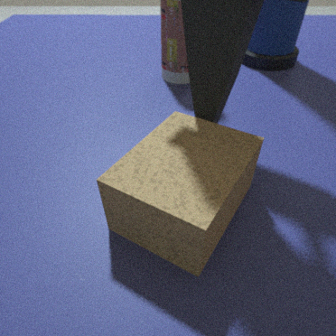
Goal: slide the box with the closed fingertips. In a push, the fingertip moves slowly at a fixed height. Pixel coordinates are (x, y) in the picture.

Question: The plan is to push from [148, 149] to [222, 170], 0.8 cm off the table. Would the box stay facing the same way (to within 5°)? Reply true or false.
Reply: false
